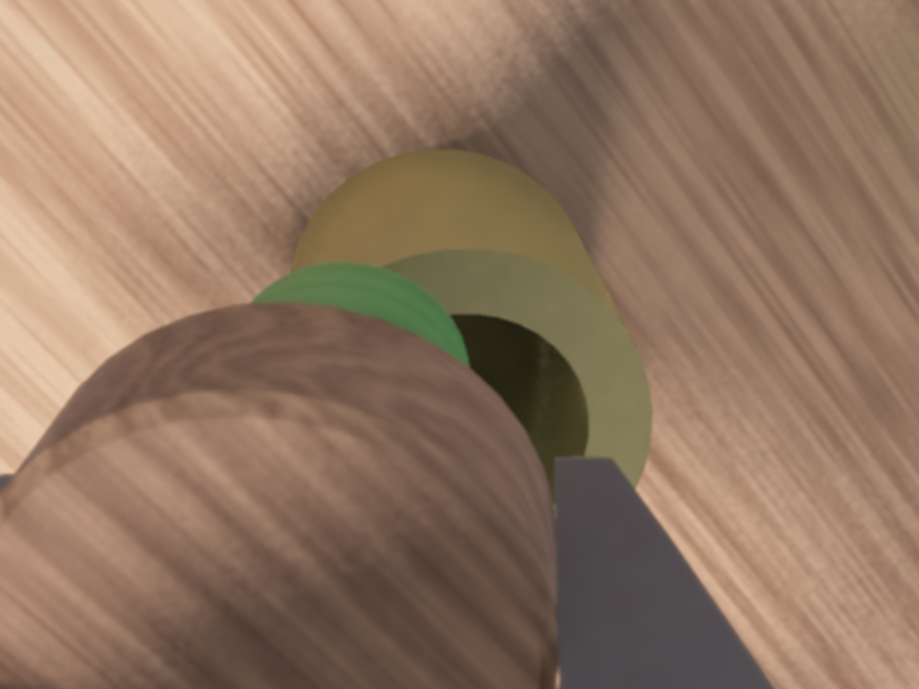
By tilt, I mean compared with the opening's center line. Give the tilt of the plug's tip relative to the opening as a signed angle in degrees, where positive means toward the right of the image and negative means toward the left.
+7°
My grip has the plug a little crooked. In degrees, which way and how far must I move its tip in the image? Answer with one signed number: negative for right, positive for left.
7°
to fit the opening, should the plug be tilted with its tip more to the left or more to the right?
left
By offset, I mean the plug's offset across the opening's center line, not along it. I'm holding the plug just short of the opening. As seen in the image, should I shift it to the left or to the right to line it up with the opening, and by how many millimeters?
To the right, 9 mm
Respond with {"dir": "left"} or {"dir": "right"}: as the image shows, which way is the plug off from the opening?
{"dir": "left"}
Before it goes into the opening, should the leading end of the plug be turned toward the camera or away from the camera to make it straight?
away
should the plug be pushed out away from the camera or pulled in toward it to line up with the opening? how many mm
pushed out away from the camera, 12 mm
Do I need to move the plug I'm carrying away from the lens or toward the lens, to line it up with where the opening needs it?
I need to move it away from the lens.
